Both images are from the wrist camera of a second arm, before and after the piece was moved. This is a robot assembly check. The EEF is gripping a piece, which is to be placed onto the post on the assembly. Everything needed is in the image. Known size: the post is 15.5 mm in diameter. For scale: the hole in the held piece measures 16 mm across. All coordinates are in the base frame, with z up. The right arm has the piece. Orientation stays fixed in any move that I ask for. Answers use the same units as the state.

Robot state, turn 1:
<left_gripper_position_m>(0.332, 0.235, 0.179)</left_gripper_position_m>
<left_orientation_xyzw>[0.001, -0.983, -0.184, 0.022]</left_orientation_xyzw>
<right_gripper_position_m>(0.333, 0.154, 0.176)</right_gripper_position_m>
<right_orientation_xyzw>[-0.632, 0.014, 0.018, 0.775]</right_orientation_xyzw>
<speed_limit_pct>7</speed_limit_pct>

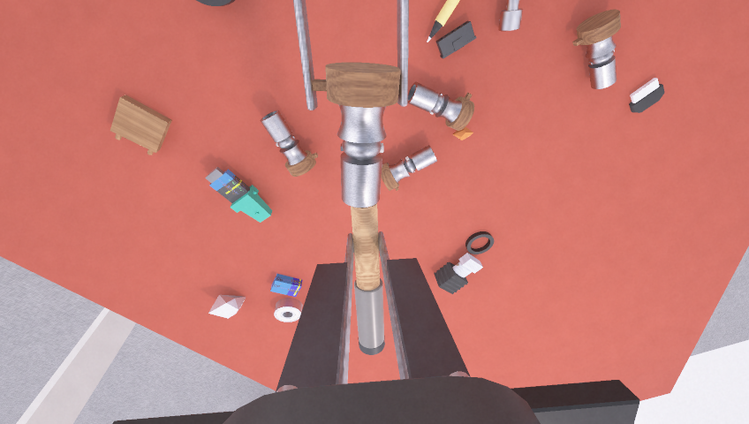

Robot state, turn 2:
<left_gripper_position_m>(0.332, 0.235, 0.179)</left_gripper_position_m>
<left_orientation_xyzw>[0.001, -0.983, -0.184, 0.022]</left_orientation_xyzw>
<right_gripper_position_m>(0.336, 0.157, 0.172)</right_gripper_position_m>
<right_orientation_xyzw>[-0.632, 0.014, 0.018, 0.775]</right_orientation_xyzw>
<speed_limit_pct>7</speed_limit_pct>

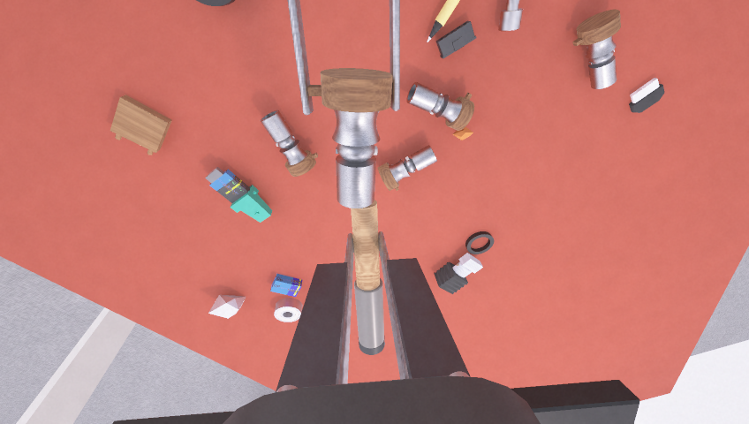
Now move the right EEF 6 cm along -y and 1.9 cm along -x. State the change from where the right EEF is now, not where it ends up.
(-0.019, -0.060, 0.000)
